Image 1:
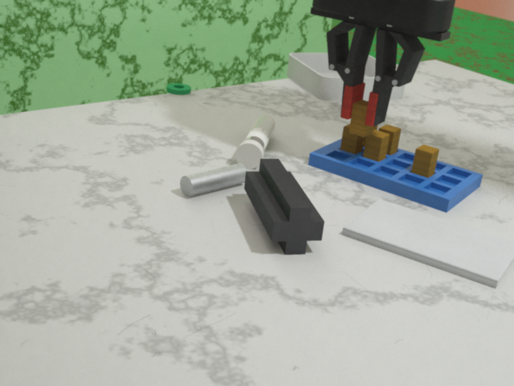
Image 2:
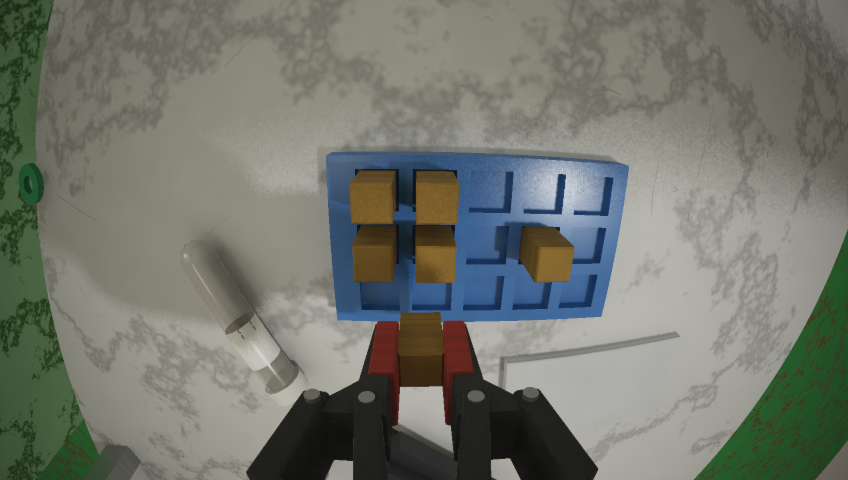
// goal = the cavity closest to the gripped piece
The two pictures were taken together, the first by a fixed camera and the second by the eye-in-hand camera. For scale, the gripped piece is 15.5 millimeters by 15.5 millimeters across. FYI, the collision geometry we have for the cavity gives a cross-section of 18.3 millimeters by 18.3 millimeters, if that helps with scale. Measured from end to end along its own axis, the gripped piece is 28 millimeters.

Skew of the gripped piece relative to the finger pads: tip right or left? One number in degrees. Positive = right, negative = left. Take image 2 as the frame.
0

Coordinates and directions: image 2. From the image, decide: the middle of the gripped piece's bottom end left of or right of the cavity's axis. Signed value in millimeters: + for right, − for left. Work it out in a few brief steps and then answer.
Tip at (420, 327), cavity at (431, 293)
Gap along the axis ≈ 27.1 mm
Pushed straight in, it lands at (420, 295)
Its miss has a component of 11.9 px left
Scale that way ≈ 2.17 px/mm
Offset = 11.9 / 2.17 = 5.5 mm
Answer: -5.5

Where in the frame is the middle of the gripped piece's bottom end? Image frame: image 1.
(360, 133)

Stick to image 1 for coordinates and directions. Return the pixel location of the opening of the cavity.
(362, 163)

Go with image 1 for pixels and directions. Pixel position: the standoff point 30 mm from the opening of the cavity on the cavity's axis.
(367, 131)

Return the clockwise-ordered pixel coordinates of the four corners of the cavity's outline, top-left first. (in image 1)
(348, 162), (357, 157), (375, 163), (366, 168)

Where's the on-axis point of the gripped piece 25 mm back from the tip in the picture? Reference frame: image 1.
(364, 105)

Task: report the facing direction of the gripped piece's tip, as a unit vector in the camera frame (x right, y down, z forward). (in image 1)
[-0.09, 0.91, 0.40]

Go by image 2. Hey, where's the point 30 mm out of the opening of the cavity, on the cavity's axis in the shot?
(434, 329)

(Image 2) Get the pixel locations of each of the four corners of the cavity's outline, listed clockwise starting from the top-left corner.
(412, 275), (452, 275), (450, 310), (412, 310)

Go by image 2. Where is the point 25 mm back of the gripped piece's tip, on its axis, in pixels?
(421, 366)

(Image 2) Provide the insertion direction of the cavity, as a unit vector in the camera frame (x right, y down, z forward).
[-0.02, -0.34, 0.94]

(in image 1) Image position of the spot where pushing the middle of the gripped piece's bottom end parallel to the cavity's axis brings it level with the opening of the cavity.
(356, 161)
